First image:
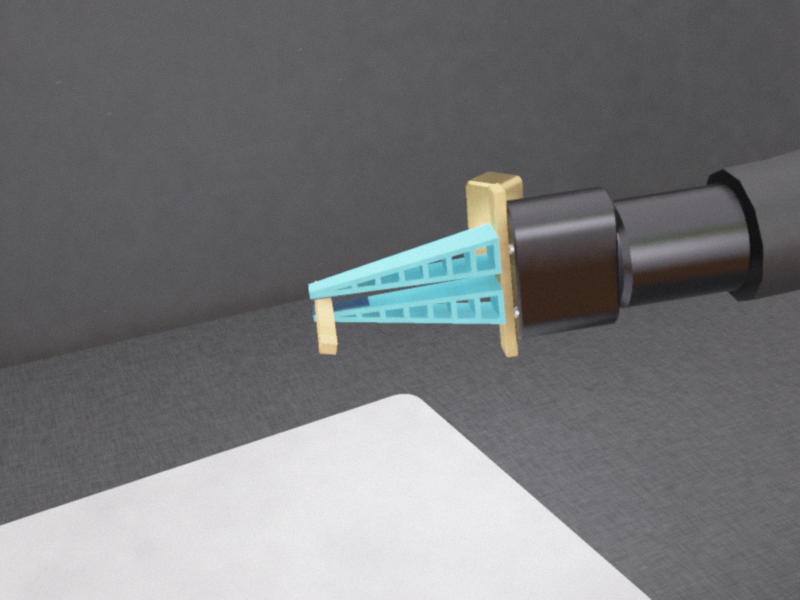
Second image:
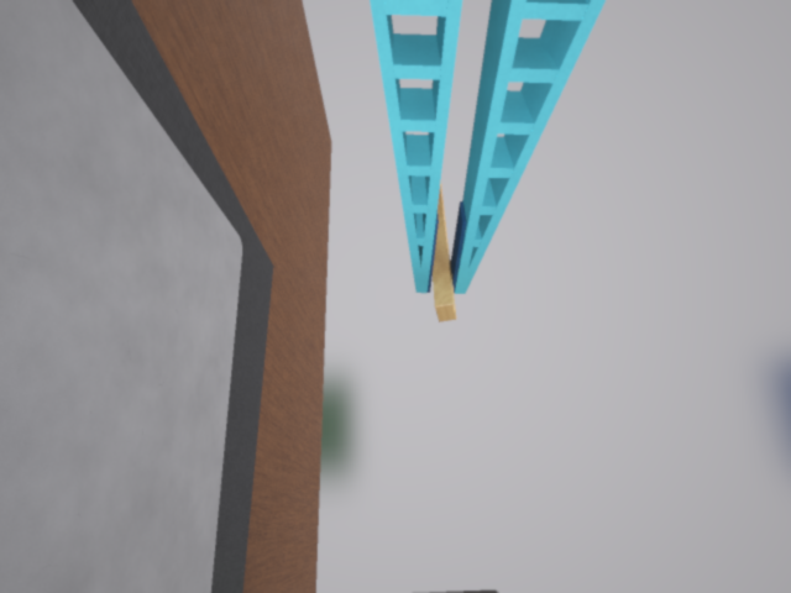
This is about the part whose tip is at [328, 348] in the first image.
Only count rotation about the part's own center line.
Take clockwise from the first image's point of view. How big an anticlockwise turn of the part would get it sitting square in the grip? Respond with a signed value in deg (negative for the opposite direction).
15

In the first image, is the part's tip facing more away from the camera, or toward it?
toward

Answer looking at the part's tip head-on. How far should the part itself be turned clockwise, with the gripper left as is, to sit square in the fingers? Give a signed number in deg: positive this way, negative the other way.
-15

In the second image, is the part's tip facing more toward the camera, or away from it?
away

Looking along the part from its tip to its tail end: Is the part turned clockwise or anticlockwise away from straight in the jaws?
clockwise

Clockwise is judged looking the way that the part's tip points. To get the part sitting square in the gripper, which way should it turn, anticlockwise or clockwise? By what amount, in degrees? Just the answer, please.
15° clockwise
